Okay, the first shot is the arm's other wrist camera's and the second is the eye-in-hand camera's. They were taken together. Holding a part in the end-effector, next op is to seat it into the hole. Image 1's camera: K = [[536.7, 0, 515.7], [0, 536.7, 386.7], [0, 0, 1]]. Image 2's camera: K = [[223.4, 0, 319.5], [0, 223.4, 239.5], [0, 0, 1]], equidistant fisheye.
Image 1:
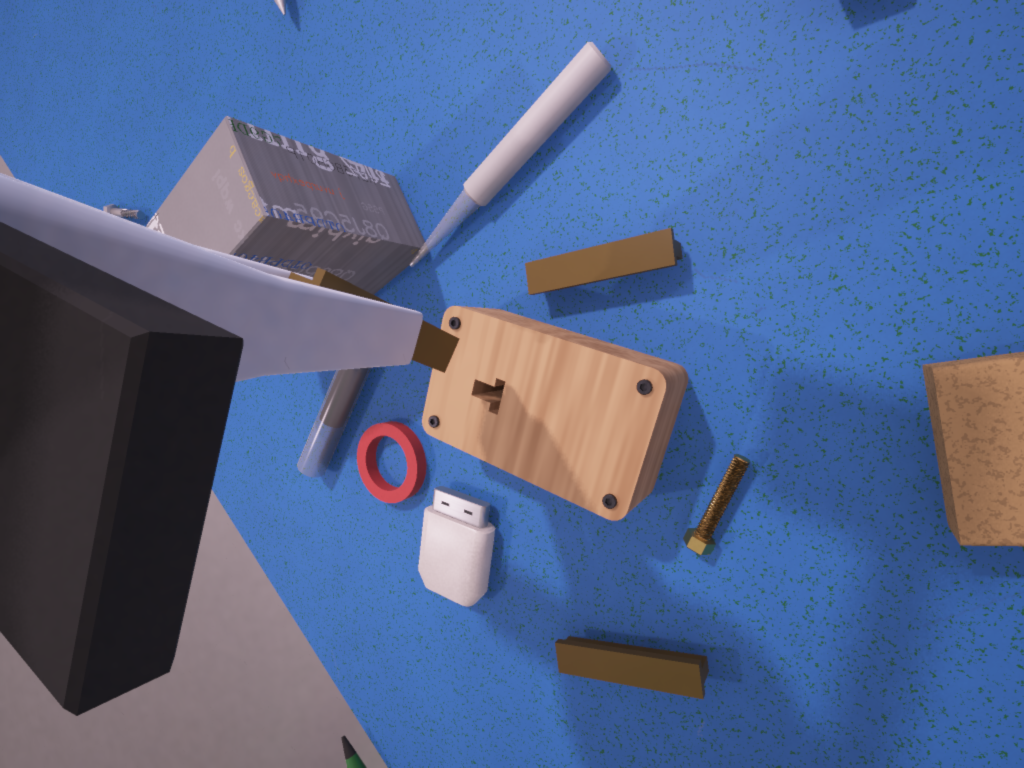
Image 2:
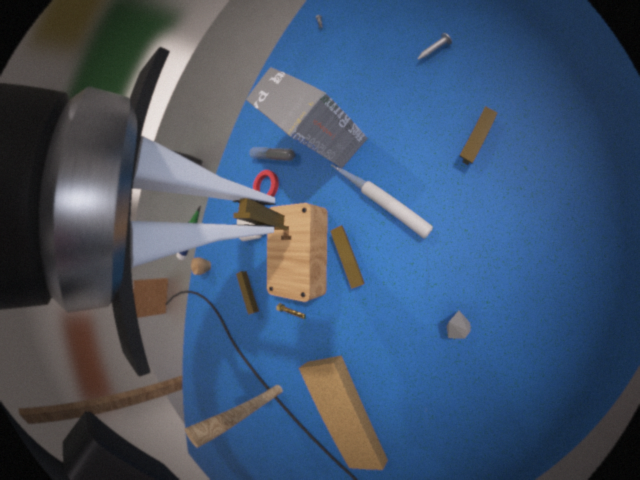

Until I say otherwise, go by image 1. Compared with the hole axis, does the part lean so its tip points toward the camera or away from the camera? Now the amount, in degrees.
2.6° away
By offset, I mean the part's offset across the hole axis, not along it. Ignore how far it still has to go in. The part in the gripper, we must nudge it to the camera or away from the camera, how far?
To the camera, 1 mm.
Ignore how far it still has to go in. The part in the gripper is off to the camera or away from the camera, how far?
Away from the camera, 1 mm.
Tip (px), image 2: (281, 222)
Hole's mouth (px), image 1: (487, 392)
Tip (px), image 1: (439, 350)
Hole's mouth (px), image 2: (286, 233)
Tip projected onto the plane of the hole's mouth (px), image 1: (480, 348)
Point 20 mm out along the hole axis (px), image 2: (268, 232)
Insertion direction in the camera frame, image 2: [0.53, 0.02, 0.85]
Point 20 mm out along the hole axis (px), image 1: (448, 399)
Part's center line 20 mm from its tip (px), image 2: (267, 217)
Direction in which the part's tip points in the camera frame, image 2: [0.26, 0.09, 0.96]
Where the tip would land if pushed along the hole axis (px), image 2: (298, 224)
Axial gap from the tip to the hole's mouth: 21 mm
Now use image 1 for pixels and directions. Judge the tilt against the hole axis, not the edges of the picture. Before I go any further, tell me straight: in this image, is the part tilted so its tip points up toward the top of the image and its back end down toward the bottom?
No
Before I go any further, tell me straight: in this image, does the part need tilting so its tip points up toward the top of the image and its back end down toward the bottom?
Yes
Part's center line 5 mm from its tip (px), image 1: (428, 345)
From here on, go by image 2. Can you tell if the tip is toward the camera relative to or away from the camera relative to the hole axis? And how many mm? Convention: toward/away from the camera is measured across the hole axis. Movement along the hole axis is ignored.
12 mm toward
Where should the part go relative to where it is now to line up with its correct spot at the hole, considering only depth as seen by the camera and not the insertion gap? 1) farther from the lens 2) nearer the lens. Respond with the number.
1
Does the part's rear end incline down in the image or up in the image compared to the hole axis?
Up
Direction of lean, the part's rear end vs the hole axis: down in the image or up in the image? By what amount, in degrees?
5.7° up
